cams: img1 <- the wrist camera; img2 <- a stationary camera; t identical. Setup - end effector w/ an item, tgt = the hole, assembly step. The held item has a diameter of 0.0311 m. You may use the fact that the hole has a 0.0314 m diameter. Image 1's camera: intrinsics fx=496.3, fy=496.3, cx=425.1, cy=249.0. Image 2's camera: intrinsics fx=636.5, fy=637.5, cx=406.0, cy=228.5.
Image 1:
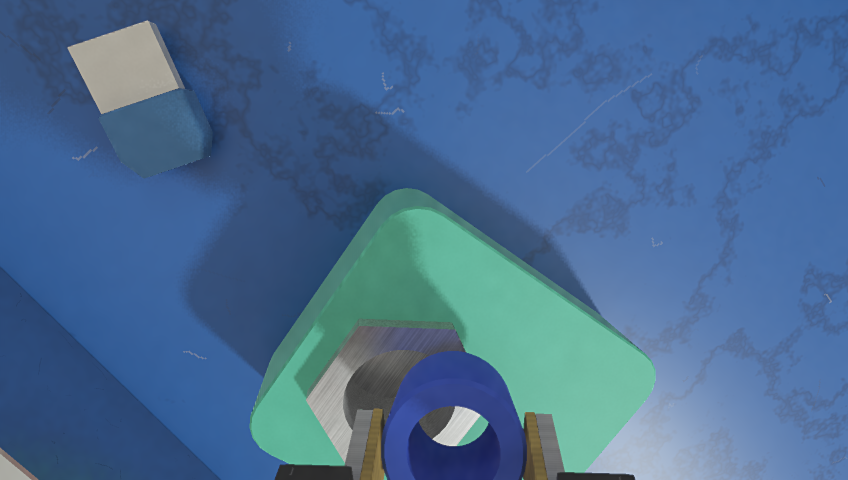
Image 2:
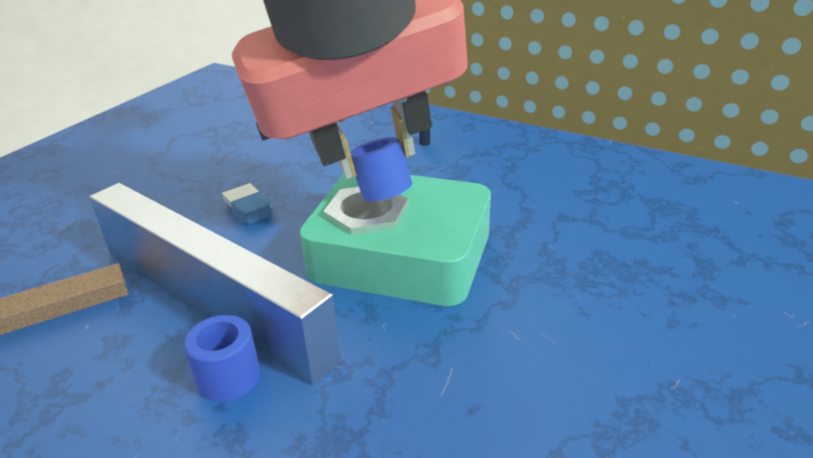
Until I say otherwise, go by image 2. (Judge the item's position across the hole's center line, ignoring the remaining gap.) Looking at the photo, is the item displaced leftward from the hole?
No

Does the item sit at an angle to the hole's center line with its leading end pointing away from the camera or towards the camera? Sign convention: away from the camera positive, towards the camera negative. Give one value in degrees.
-12

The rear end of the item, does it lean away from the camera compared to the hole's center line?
Yes

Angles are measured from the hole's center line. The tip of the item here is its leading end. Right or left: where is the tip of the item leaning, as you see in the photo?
right

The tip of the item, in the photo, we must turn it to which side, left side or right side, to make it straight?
left

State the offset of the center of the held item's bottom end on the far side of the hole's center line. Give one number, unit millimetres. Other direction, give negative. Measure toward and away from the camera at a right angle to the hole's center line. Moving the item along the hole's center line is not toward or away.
4.2
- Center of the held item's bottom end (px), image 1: (453, 409)
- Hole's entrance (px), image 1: (400, 401)
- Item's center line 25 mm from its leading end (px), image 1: (453, 447)
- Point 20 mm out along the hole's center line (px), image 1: (407, 448)
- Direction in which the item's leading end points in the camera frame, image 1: [0.06, -0.01, 1.00]
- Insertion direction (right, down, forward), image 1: [-0.13, -0.27, 0.95]
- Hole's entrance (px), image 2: (366, 204)
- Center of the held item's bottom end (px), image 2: (387, 190)
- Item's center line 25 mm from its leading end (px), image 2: (374, 150)
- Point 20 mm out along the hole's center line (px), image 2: (364, 175)
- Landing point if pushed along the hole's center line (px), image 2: (387, 199)
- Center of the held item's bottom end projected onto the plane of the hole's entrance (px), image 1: (449, 395)

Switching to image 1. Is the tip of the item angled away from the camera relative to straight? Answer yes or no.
yes

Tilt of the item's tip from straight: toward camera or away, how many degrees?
Away, 17°

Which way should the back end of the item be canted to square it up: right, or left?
It should be canted right.

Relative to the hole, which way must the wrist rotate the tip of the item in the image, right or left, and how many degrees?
Left, 7 degrees
